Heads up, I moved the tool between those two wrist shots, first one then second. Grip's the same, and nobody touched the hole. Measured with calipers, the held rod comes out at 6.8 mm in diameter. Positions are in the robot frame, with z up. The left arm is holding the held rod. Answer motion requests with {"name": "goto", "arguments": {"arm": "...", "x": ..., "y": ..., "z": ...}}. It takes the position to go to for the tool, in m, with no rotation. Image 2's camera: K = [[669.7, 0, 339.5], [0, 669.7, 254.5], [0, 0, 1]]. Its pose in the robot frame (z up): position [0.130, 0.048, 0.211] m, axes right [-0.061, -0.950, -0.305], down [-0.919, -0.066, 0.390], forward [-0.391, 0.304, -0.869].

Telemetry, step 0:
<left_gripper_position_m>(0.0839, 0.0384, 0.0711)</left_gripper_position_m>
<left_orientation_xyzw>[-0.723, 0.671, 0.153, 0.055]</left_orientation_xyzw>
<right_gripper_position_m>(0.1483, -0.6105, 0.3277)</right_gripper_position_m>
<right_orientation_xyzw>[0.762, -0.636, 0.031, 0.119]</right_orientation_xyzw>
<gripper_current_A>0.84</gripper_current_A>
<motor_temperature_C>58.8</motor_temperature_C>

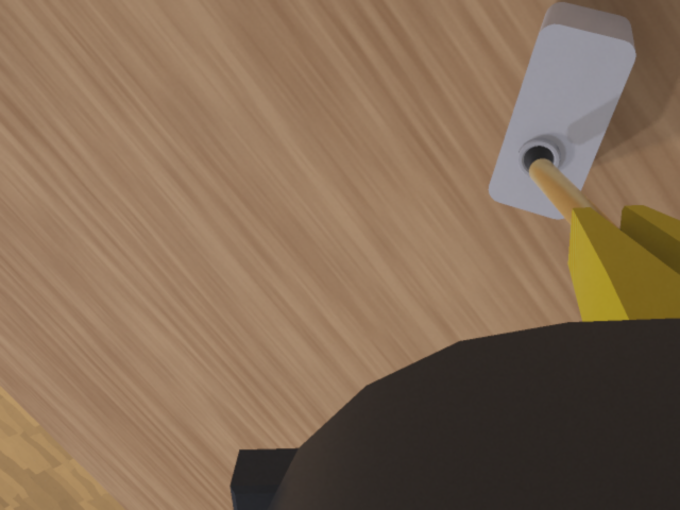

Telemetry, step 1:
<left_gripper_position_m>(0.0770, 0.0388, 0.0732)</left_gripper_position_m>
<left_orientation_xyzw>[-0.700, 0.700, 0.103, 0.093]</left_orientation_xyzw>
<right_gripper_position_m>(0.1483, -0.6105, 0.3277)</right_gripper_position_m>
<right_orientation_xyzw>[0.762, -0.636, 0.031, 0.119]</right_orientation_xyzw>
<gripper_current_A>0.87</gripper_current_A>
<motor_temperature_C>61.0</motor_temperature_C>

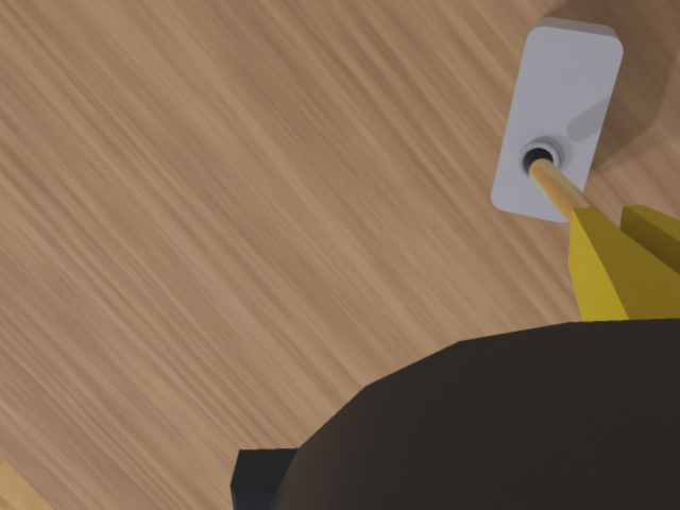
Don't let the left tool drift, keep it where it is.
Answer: {"name": "goto", "arguments": {"arm": "left", "x": 0.0770, "y": 0.0388, "z": 0.0732}}
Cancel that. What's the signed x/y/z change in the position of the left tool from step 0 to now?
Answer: (-0.0069, 0.0004, 0.0021)
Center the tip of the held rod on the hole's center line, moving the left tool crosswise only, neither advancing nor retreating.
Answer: {"name": "goto", "arguments": {"arm": "left", "x": 0.0765, "y": 0.0399, "z": 0.0732}}
